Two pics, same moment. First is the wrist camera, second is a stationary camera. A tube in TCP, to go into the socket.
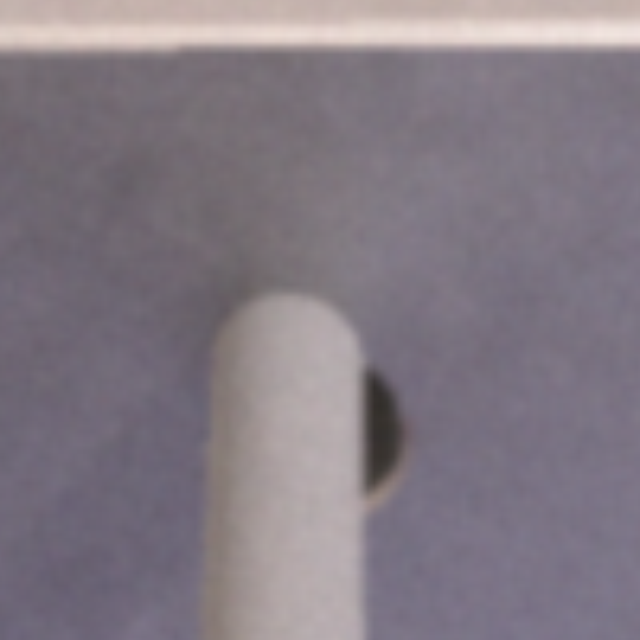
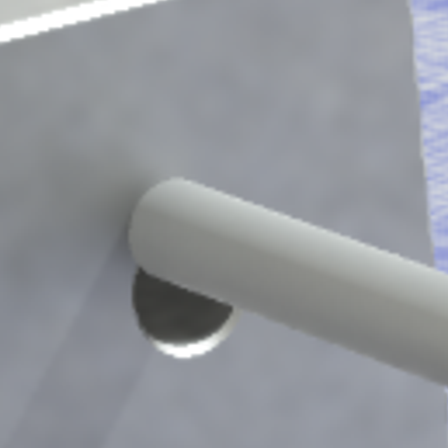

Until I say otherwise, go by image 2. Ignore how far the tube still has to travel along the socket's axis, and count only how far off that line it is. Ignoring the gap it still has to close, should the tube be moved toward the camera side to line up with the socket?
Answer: No

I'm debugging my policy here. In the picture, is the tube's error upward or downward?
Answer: Upward
